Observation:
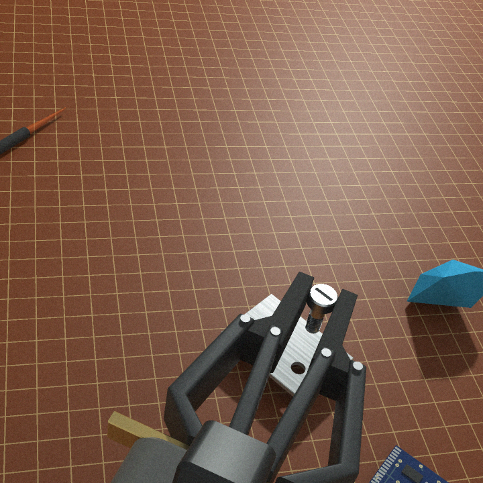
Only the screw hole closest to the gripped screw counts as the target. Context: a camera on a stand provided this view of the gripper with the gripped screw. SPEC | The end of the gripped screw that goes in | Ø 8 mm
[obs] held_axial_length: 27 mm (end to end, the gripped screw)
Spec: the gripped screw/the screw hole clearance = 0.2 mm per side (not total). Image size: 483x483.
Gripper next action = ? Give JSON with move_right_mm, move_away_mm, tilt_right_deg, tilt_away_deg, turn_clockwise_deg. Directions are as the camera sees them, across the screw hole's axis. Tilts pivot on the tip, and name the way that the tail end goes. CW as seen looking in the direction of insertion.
{"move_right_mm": 0.0, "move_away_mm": 0.2, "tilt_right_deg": 0, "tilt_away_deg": 0, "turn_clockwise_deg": 0}
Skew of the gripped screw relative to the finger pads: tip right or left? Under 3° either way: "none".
none
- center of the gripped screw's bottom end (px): [312, 328]
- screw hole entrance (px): [298, 368]
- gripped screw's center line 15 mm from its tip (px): [318, 309]
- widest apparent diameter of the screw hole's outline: 15 px
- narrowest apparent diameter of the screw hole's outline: 12 px
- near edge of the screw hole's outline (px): [296, 373]
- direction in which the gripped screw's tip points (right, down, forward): [-0.15, 0.70, 0.70]
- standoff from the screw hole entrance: 36.0 mm
